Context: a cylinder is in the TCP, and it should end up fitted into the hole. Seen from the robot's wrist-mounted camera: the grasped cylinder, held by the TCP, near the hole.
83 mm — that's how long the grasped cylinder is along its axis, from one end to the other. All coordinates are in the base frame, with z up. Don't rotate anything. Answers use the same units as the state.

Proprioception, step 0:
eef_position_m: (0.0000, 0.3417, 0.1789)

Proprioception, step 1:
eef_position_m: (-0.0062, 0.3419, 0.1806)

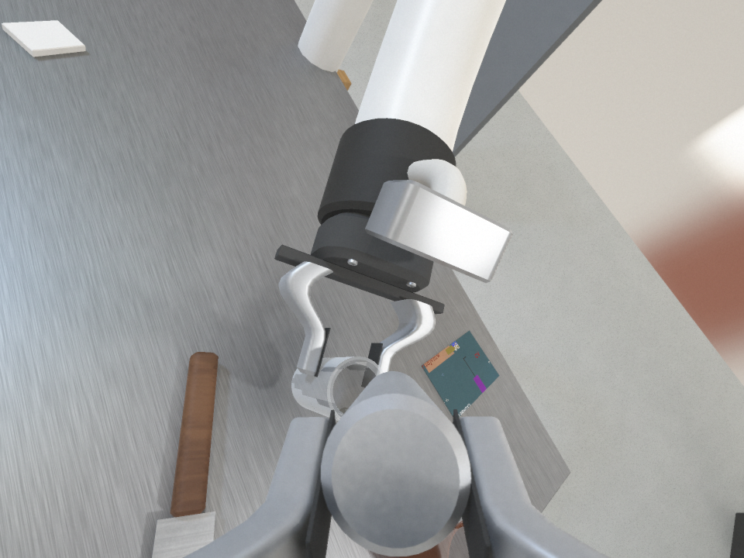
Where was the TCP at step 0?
(0.0000, 0.3417, 0.1789)

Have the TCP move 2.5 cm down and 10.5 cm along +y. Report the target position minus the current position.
(0.0000, 0.1050, -0.0250)
